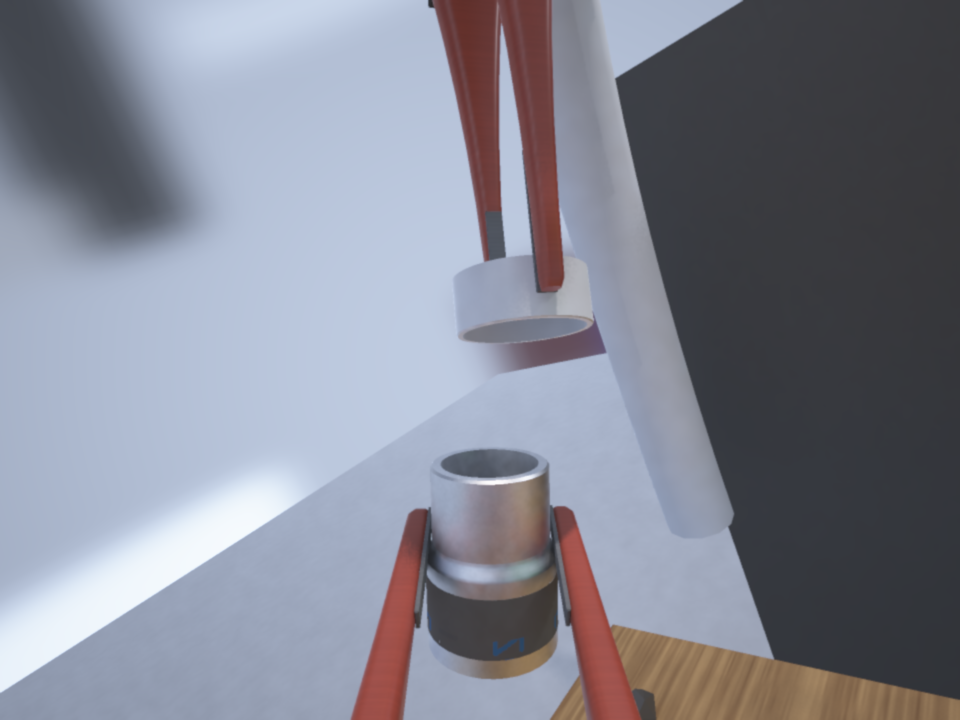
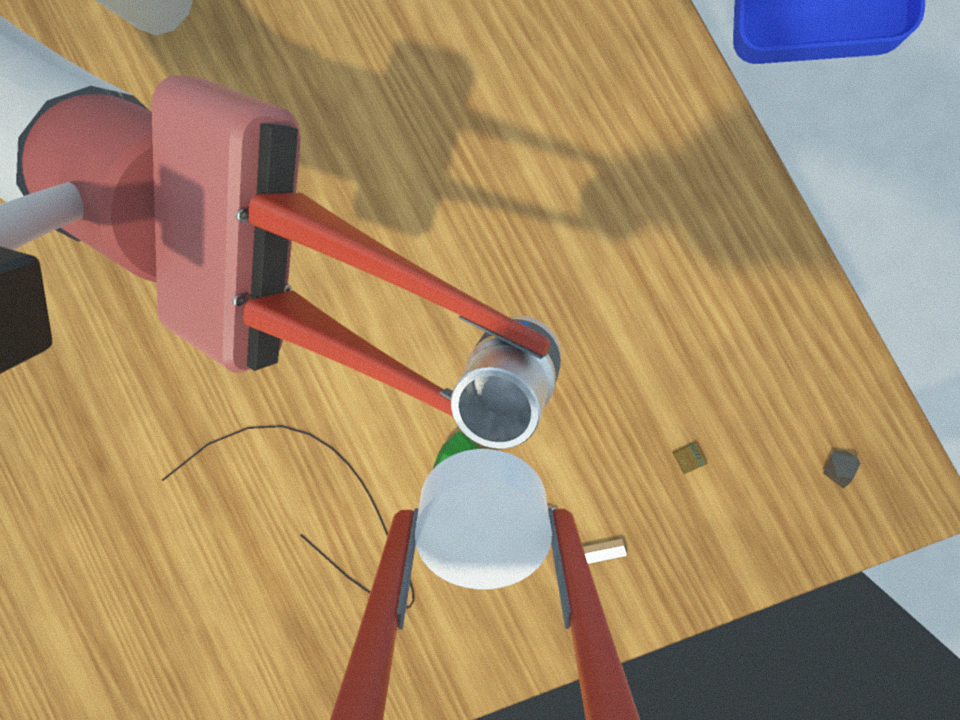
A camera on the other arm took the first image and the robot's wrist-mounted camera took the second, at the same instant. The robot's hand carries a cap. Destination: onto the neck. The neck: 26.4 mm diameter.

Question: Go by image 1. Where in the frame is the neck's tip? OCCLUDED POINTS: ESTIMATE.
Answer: [489, 462]
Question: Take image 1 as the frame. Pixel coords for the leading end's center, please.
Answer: [524, 331]
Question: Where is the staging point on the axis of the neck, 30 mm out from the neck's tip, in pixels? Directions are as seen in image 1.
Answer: [486, 326]
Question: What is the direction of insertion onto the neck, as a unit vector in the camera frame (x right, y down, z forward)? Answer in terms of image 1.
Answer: [0.02, 0.99, 0.11]
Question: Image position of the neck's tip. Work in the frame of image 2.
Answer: [494, 410]
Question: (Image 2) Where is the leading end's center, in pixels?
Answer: [483, 501]
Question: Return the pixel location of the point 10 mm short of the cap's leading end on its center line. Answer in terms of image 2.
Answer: [483, 529]
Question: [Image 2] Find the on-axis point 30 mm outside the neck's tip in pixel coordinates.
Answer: [466, 470]
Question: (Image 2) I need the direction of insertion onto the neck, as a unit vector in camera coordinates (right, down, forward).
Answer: [0.25, -0.40, 0.88]
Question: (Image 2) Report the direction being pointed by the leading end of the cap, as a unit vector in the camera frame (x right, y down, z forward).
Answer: [0.00, -0.40, 0.92]
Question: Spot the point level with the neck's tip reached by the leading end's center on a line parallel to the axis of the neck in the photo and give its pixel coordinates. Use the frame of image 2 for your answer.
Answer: [506, 440]
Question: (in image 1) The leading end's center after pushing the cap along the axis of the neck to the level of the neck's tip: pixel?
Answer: [526, 454]
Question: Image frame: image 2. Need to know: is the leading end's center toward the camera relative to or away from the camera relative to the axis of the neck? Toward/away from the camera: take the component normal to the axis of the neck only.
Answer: away
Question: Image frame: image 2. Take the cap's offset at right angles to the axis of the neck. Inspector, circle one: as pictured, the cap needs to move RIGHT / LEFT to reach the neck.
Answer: Left
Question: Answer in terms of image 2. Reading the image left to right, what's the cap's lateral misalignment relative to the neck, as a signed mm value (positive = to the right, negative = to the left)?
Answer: +7 mm
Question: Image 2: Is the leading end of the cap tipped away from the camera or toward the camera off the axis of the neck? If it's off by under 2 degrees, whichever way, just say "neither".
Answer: away
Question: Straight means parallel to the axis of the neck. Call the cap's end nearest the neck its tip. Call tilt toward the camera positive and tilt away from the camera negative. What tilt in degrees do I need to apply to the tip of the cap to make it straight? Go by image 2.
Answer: +5.0°
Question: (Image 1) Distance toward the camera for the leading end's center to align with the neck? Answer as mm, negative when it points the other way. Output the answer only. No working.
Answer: 6
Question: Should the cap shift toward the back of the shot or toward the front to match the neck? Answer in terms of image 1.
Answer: Toward the front
